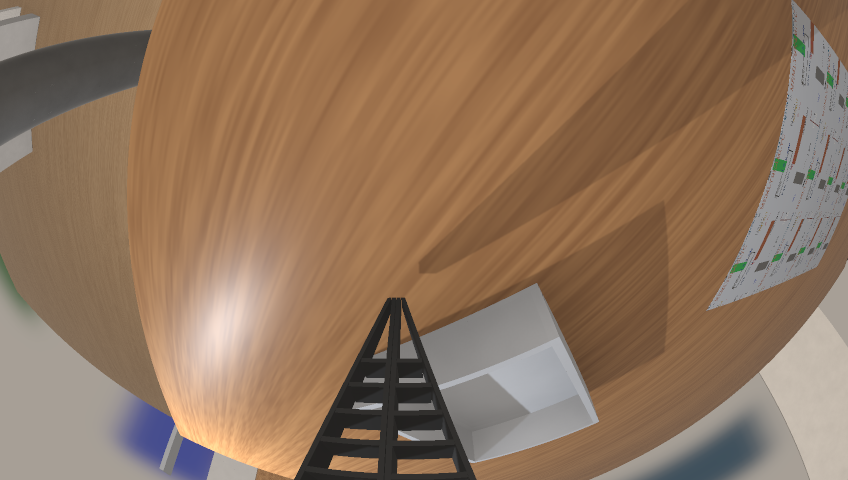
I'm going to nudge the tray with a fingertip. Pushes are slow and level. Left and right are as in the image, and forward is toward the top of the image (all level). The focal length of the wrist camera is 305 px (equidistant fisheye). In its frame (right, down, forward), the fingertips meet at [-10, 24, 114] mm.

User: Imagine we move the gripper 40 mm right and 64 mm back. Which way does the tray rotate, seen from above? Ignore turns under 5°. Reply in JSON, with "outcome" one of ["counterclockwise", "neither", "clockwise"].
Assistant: {"outcome": "neither"}
